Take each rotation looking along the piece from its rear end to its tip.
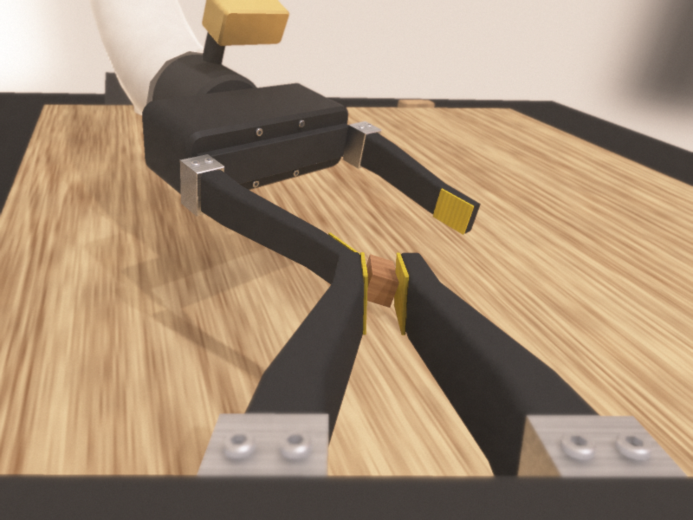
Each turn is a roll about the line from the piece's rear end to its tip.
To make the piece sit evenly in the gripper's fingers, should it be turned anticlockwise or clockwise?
anticlockwise
